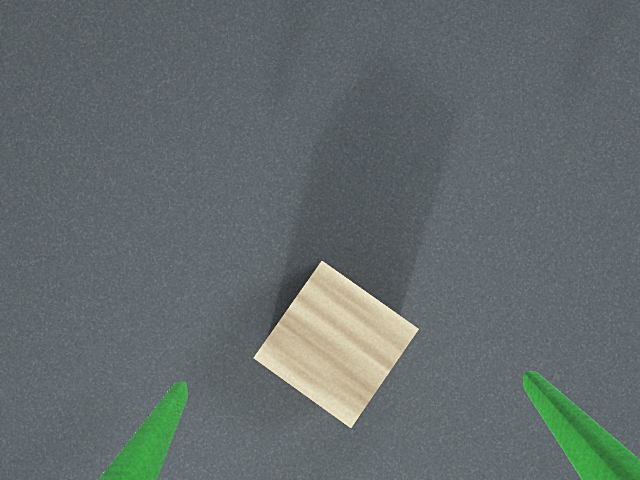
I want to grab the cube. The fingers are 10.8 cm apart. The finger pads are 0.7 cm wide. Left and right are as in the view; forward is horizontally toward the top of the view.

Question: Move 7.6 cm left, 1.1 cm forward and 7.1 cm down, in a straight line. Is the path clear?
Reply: No

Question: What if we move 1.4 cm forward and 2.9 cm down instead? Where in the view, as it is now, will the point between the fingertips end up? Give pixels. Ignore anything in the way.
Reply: [349, 329]

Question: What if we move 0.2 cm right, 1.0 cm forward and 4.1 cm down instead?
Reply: [353, 334]

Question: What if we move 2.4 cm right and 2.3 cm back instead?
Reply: [430, 459]

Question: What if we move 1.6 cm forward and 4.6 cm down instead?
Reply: [347, 319]

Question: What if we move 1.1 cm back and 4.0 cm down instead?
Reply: [348, 387]

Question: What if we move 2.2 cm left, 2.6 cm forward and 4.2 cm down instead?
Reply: [294, 294]
